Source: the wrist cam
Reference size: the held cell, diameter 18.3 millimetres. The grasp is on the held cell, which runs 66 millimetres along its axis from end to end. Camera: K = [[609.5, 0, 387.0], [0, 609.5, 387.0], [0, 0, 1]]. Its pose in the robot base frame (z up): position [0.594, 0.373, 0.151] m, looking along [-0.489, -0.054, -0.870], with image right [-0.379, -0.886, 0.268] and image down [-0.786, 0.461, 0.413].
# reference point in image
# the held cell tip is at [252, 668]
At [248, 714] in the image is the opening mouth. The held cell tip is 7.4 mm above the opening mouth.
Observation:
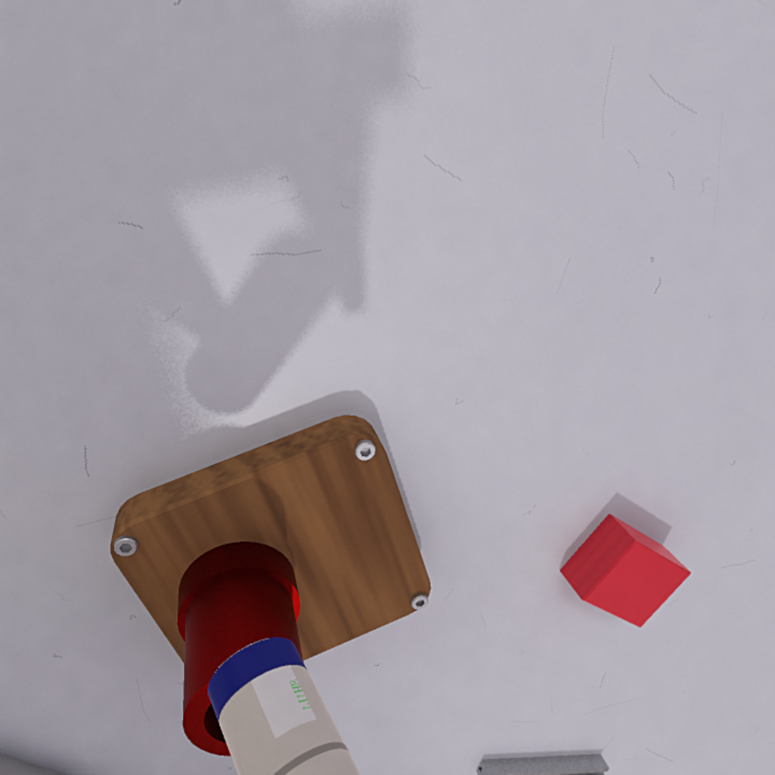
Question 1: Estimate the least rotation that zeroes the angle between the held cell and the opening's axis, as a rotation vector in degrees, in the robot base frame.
[-10, 17, 0]

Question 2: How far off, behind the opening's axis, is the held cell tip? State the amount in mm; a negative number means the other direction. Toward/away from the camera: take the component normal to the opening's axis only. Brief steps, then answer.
Tip at [252, 668], opening at [248, 714]
Gap along the axis ≈ 7.4 mm
Pushed straight in, it lands at [249, 640]
Its miss has a component of 72.8 px toward the viewer
Scale that way ≈ 3.26 px/mm
Offset = 72.8 / 3.26 = 22.3 mm
So: -22.3

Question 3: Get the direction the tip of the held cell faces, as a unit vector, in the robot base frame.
[0.29, 0.18, -0.94]

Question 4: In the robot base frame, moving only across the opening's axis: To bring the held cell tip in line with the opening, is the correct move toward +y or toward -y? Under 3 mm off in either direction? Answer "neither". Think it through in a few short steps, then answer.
Move to the right ≈ -1.6 mm, along [-0.43, -0.90, 0.00]
Move away from the viewer ≈ 22.3 mm, along [-0.90, 0.43, 0.00]
y: -1.6 × -0.9 + 22.3 × 0.43 = 11.0 mm
So: +y

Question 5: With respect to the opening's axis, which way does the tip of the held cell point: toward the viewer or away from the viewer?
Toward

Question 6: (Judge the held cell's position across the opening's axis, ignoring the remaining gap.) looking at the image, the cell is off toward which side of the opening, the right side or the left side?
the right side

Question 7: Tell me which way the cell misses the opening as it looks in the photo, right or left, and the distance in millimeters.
Right, 1.6 millimeters

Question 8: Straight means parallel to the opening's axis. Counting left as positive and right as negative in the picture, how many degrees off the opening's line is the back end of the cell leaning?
-17°

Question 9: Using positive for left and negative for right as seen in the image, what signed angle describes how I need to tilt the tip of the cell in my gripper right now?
-17°

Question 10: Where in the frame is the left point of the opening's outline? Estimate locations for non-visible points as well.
[204, 723]

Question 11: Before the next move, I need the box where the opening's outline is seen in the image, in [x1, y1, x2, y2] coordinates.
[203, 682, 291, 744]

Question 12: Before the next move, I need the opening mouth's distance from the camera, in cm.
15.9 cm

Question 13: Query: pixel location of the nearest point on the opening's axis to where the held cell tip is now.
[250, 744]

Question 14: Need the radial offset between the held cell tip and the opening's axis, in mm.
22.4
